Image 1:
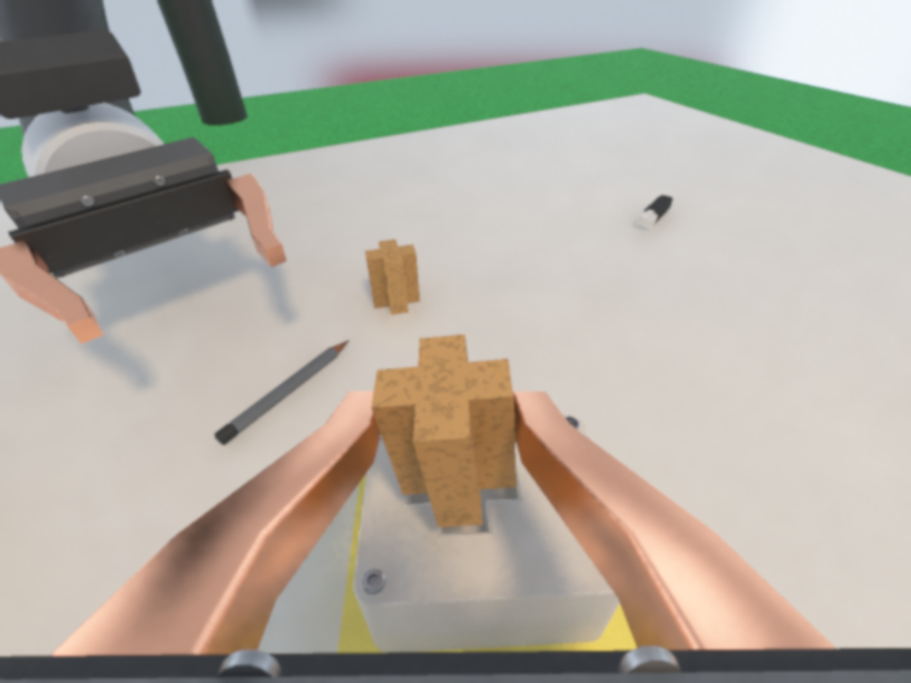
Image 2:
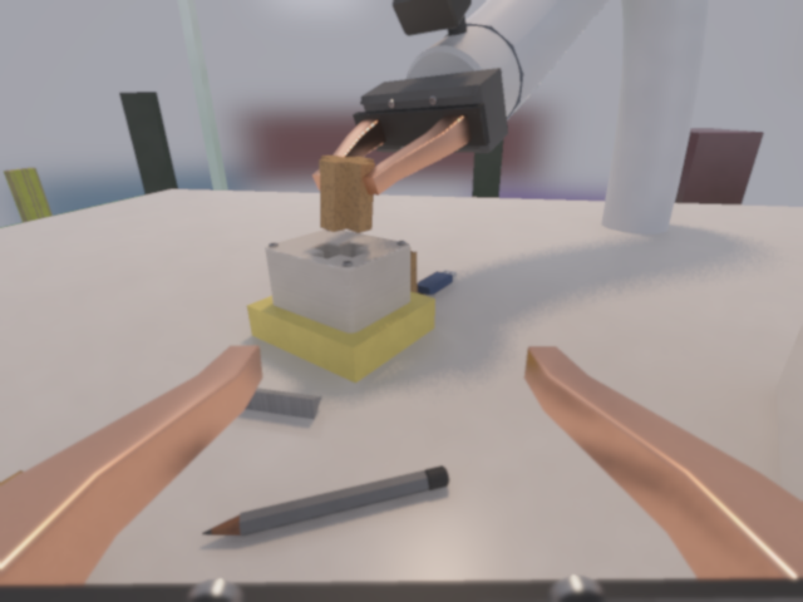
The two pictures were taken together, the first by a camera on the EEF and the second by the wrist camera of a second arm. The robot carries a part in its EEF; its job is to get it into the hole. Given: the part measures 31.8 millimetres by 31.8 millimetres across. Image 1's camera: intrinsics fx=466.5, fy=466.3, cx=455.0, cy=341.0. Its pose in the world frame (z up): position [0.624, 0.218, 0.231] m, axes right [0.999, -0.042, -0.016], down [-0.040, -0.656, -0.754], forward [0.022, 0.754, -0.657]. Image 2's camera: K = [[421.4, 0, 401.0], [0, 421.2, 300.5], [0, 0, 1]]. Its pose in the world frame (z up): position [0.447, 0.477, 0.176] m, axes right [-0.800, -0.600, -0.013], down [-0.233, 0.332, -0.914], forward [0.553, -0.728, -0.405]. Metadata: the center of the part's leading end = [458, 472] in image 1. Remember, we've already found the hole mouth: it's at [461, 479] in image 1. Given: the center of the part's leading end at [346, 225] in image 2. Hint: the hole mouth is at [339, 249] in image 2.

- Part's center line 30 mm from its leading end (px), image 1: [446, 405]
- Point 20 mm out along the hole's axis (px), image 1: [461, 440]
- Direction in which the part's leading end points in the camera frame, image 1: [0.11, 0.73, 0.68]
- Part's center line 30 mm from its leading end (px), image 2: [347, 175]
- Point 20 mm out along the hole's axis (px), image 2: [337, 216]
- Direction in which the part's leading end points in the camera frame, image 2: [-0.08, 0.90, 0.43]
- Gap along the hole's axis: 13.6 mm
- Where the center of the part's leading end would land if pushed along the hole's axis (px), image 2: [347, 247]
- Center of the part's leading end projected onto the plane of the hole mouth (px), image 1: [459, 497]
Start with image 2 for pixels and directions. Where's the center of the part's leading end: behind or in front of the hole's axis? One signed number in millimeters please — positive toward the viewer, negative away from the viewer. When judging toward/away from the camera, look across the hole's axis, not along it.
-3.6
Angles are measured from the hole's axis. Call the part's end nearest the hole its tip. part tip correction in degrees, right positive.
5
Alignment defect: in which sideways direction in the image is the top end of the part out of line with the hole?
Right
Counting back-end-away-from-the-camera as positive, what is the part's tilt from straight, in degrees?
-3 degrees
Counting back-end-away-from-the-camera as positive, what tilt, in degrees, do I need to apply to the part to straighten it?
3 degrees
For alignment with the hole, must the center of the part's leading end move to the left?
Yes
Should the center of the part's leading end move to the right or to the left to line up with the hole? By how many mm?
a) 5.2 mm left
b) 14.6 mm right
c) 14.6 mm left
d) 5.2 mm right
a
